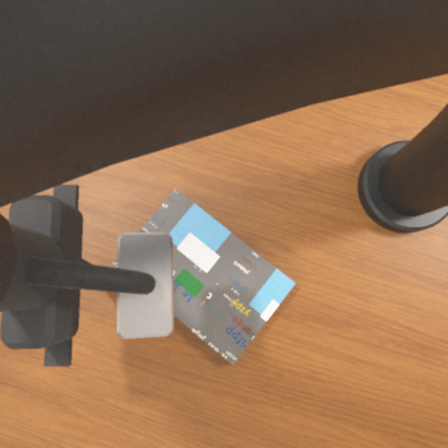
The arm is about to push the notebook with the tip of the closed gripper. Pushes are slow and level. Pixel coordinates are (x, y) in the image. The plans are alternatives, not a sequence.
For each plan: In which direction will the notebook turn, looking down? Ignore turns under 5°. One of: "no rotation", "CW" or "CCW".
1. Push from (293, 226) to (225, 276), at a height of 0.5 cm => CW
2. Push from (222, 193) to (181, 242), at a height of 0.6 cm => CCW
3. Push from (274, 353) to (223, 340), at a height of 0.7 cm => CW
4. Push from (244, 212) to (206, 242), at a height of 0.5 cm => CCW
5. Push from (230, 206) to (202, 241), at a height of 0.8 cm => CCW
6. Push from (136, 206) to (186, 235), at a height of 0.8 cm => CW
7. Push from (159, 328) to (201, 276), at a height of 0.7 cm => no rotation
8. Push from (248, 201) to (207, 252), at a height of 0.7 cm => CCW
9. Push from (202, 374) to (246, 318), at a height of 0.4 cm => CCW
